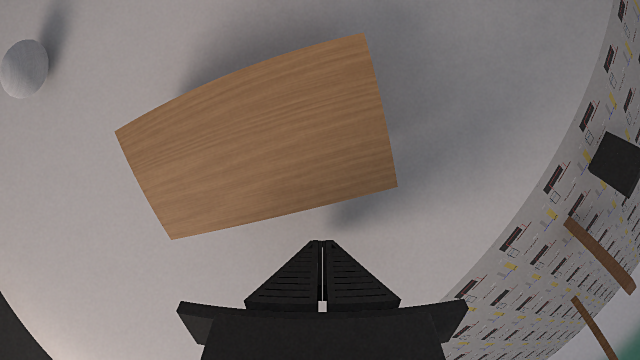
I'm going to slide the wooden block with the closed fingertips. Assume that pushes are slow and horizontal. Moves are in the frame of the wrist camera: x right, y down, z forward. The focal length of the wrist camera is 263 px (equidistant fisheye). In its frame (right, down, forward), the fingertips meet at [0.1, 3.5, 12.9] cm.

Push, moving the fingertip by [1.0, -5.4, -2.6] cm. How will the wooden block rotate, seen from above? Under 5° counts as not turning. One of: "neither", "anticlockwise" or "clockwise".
anticlockwise
